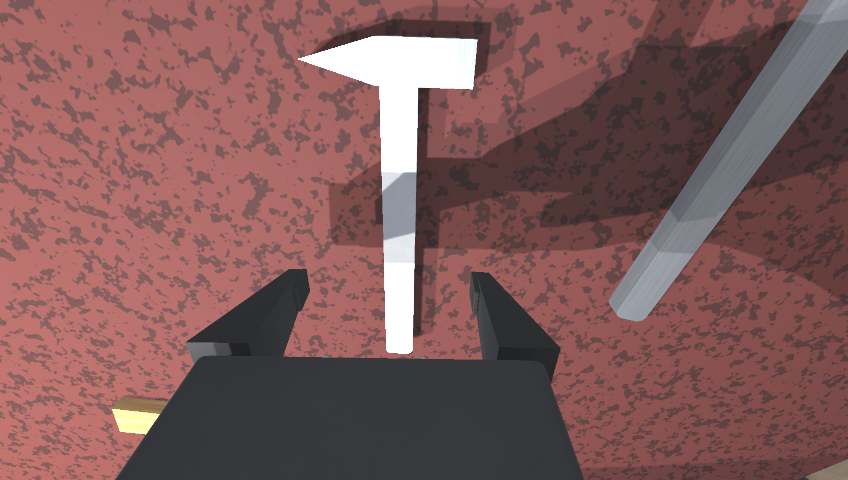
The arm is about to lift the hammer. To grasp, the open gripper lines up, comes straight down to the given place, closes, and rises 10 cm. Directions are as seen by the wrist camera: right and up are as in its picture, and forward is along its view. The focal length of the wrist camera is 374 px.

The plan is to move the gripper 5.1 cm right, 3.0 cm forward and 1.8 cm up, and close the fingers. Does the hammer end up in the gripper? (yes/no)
no

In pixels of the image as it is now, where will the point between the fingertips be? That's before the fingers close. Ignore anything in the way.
(476, 246)

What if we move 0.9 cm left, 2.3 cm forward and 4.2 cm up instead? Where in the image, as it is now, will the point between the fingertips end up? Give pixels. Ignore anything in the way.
(377, 205)

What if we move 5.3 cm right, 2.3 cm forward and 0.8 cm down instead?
(481, 289)

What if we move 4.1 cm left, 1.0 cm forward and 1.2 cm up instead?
(318, 258)
